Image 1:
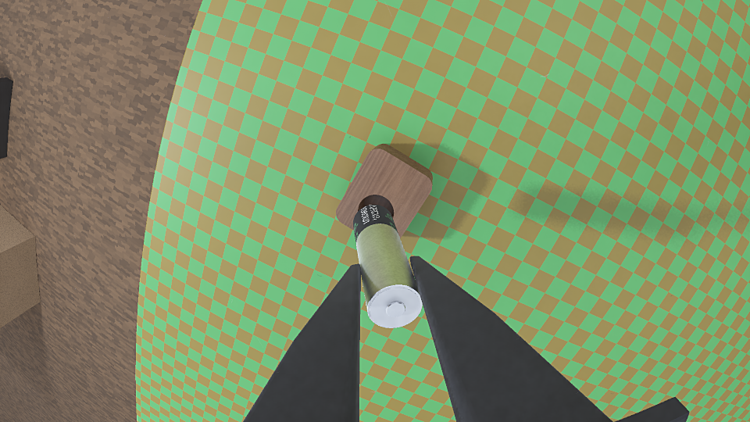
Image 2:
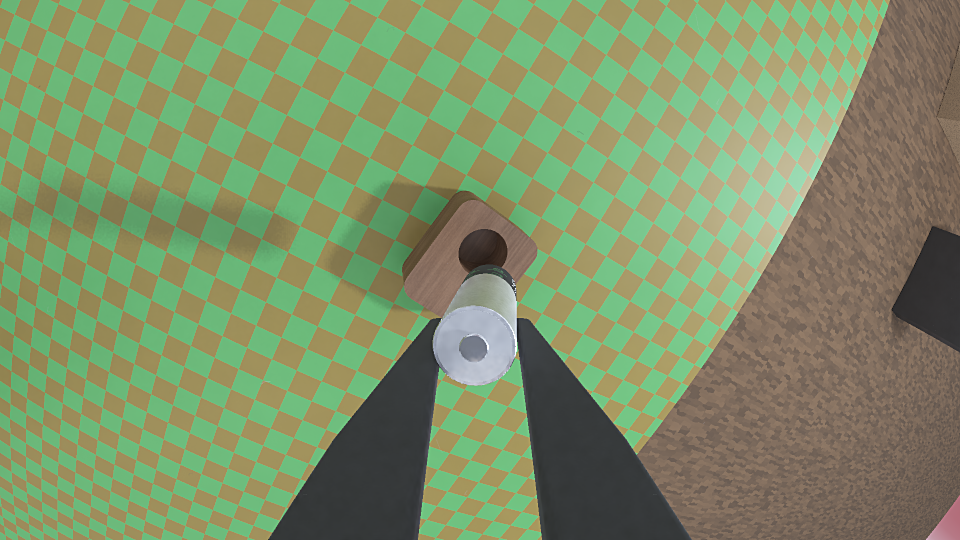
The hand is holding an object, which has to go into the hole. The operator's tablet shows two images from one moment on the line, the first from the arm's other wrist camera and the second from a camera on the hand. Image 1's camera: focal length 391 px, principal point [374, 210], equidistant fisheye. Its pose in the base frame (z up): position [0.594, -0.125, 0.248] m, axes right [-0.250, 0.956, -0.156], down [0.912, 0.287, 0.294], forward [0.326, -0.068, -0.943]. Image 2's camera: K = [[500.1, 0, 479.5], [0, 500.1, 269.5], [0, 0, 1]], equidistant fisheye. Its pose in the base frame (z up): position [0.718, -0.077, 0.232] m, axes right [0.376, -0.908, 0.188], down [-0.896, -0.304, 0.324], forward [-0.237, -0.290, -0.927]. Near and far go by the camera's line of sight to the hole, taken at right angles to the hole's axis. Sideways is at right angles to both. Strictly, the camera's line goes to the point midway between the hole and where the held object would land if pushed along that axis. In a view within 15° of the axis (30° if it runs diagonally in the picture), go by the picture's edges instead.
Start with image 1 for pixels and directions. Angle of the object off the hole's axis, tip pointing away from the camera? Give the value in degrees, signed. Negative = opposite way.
-1
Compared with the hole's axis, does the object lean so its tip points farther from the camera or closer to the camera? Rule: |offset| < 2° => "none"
none
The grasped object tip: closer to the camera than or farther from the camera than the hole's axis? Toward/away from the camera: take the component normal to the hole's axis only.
closer
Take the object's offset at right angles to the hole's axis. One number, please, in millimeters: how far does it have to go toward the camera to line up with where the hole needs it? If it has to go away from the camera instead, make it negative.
-6 mm
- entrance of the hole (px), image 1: [375, 212]
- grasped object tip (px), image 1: [372, 222]
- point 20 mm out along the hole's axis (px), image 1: [370, 222]
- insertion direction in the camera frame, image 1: [0.16, -0.29, 0.94]
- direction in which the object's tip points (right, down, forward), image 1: [-0.12, -0.43, 0.90]
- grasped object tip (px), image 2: [489, 291]
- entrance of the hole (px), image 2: [483, 253]
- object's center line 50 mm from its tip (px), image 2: [479, 325]
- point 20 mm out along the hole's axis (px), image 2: [492, 267]
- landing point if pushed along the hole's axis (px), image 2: [473, 263]
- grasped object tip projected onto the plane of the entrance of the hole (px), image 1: [381, 204]
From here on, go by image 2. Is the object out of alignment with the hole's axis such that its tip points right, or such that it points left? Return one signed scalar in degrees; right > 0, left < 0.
8
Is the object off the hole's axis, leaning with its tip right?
yes
